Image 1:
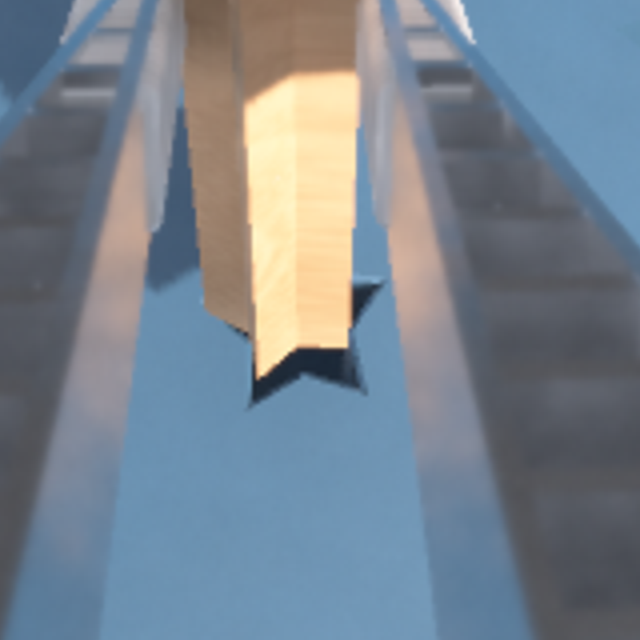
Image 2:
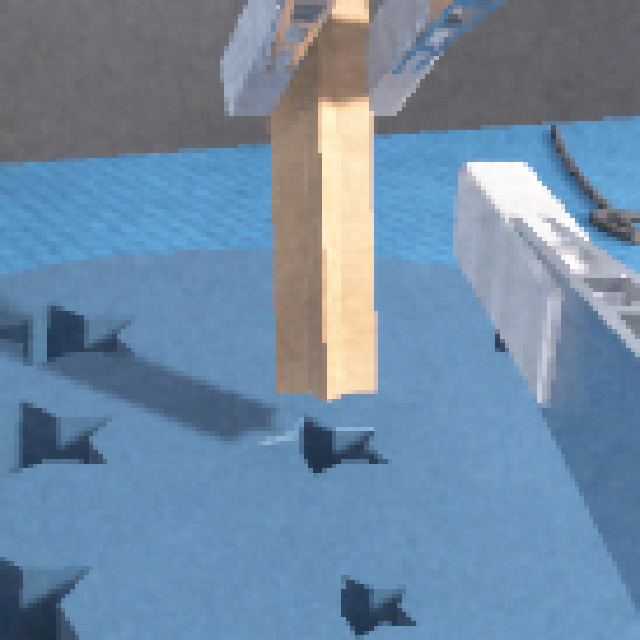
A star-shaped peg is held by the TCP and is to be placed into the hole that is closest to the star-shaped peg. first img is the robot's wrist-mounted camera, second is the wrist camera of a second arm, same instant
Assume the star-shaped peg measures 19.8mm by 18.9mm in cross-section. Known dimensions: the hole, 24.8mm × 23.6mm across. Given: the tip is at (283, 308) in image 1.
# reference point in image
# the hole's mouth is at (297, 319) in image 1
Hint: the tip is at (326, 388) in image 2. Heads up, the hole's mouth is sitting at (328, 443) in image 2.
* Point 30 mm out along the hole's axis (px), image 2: (337, 306)
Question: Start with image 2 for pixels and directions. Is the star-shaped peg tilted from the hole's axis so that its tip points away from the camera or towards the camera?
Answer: Towards
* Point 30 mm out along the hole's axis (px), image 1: (301, 248)
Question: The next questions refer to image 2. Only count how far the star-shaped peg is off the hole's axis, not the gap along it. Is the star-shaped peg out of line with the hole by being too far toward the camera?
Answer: Yes
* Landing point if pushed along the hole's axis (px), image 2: (322, 449)
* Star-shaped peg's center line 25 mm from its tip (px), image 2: (323, 265)
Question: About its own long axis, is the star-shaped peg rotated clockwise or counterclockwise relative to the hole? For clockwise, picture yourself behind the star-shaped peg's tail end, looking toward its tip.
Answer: Counterclockwise
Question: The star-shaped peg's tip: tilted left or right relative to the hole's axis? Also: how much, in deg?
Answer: 5.3 deg right
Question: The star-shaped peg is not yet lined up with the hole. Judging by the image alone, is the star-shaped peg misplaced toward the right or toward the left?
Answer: Toward the left
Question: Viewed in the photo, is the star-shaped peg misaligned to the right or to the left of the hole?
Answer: Left
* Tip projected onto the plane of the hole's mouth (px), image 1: (282, 337)
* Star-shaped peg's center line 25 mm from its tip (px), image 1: (281, 204)
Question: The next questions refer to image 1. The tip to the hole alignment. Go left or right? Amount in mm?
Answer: 2 mm right
